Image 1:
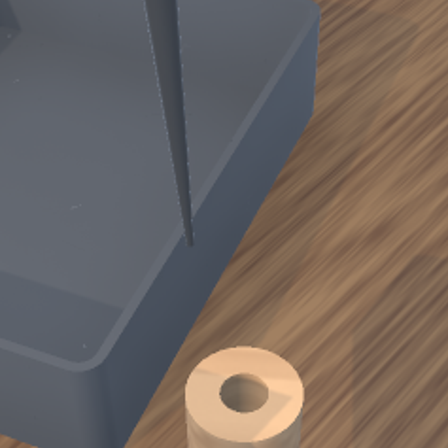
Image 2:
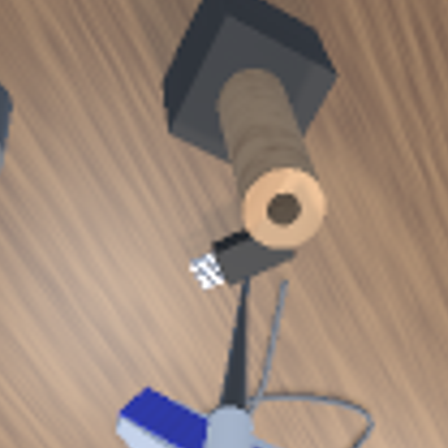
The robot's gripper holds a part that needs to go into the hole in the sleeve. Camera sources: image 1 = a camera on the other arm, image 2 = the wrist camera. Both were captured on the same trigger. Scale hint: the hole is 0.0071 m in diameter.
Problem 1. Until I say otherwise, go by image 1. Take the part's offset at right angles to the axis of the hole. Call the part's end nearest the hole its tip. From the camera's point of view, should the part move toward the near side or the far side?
Toward the near side.
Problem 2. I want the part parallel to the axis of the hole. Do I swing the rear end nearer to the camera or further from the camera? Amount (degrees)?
Nearer, 8°
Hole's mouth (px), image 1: [244, 392]
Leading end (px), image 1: [190, 244]
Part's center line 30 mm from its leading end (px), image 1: [164, 31]
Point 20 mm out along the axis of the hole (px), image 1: [245, 299]
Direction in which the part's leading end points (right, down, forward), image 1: [0.07, 0.74, 0.67]
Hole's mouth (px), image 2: [283, 209]
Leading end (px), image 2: [246, 277]
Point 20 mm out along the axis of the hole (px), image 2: [296, 252]
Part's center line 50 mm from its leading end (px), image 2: [230, 423]
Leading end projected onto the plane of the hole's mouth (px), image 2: [235, 228]
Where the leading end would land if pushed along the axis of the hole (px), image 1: [195, 351]
